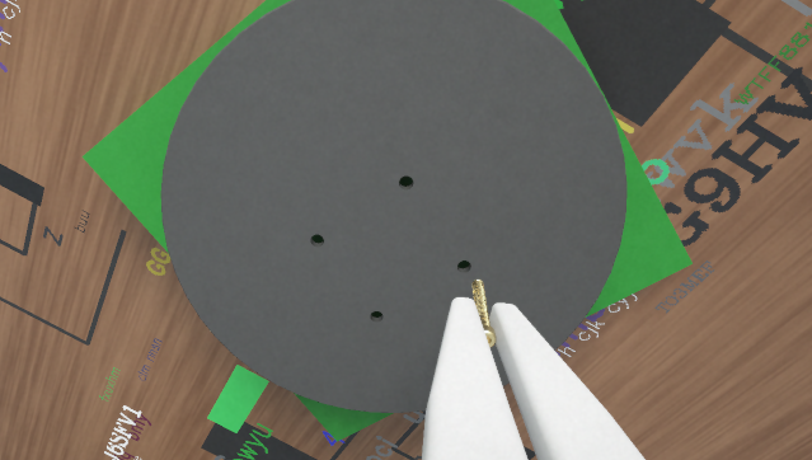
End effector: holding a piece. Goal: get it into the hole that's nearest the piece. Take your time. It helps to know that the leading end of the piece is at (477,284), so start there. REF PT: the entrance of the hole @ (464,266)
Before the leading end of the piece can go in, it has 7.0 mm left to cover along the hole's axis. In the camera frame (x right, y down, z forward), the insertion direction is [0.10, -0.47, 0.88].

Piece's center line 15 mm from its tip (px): (481,312)
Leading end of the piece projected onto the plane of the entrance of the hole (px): (474,272)
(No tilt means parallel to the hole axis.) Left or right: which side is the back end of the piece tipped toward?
Left
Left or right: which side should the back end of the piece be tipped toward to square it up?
Right
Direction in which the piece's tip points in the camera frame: [0.15, -0.47, 0.87]
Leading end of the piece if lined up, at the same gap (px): (466,278)
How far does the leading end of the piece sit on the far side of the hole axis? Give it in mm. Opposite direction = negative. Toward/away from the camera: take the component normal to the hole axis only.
2.3
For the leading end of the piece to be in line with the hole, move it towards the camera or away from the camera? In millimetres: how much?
2.3 mm towards
